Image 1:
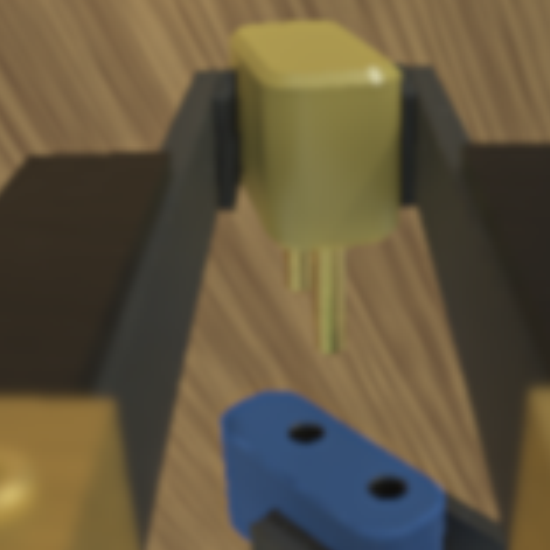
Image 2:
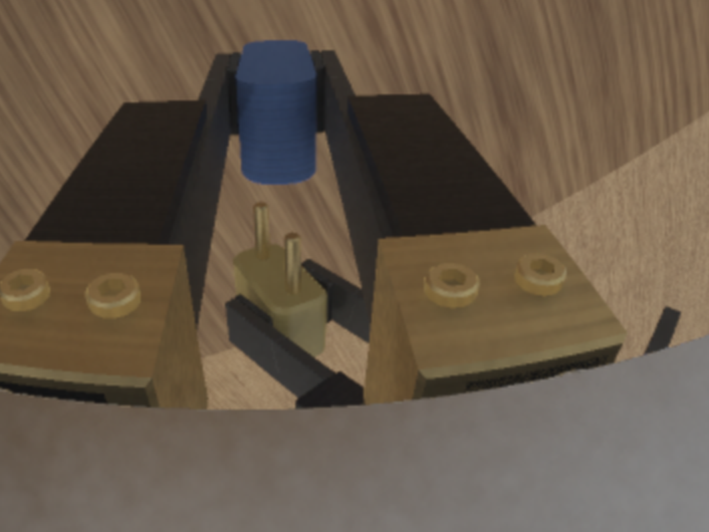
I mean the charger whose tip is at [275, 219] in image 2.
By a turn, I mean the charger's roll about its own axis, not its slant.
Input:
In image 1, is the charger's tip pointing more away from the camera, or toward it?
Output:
Away

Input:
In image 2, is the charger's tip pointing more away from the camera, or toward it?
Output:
Toward

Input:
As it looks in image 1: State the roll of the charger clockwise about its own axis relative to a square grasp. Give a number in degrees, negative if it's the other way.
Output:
-14

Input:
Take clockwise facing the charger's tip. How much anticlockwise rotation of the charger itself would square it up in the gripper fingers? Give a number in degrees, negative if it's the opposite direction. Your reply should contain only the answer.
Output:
+14
